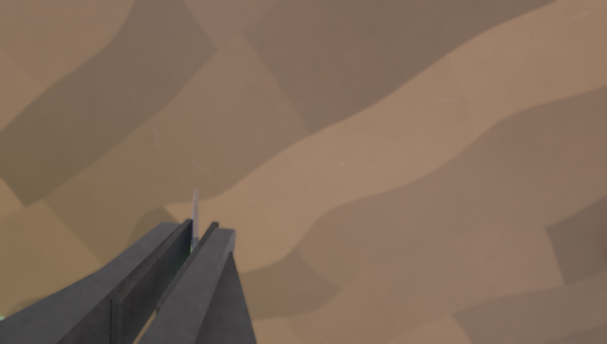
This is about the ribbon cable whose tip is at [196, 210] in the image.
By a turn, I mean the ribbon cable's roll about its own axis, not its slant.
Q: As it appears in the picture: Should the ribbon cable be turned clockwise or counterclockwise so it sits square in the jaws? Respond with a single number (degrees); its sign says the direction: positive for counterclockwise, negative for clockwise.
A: -16
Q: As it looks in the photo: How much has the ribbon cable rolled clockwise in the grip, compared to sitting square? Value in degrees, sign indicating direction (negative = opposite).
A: -16
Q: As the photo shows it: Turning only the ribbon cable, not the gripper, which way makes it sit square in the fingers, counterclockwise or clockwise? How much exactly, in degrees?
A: Clockwise, 16 degrees
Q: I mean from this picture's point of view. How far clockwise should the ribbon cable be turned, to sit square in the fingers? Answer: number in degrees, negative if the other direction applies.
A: 16
